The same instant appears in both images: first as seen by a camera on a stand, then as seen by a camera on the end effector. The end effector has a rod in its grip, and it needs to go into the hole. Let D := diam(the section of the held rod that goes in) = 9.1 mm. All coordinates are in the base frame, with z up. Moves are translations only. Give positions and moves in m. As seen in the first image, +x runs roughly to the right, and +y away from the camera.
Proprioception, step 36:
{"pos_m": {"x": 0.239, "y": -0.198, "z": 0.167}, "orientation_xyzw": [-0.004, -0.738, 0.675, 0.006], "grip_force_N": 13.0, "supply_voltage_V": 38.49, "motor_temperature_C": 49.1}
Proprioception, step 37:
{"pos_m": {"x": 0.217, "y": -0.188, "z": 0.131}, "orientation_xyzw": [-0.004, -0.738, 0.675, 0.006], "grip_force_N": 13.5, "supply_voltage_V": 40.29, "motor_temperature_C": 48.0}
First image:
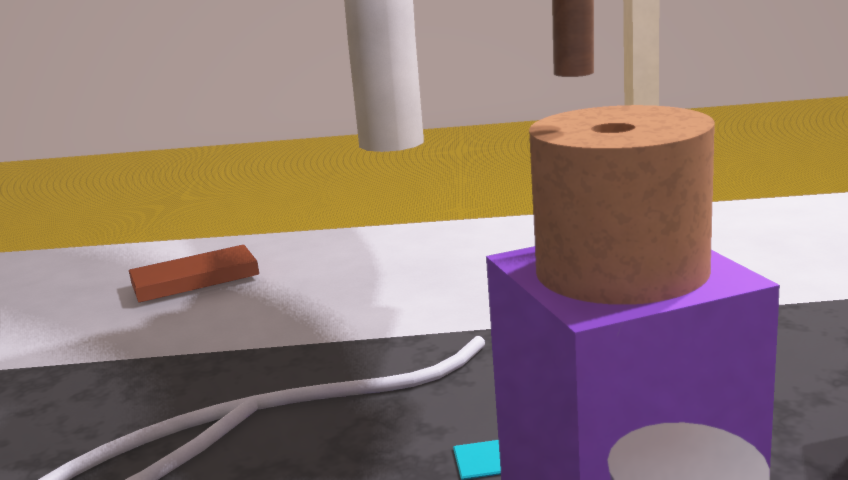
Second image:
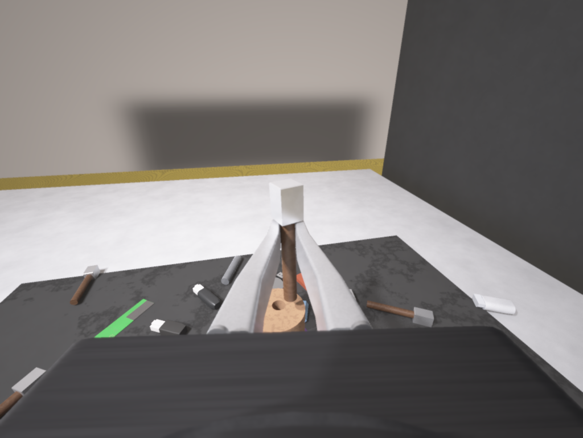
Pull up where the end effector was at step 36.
{"x": 0.239, "y": -0.198, "z": 0.167}
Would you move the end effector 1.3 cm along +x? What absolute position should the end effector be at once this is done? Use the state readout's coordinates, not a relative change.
{"x": 0.230, "y": -0.188, "z": 0.131}
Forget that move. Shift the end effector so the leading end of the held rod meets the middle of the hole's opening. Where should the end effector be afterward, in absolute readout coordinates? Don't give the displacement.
{"x": 0.225, "y": -0.193, "z": 0.119}
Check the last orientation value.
[-0.004, -0.738, 0.675, 0.006]
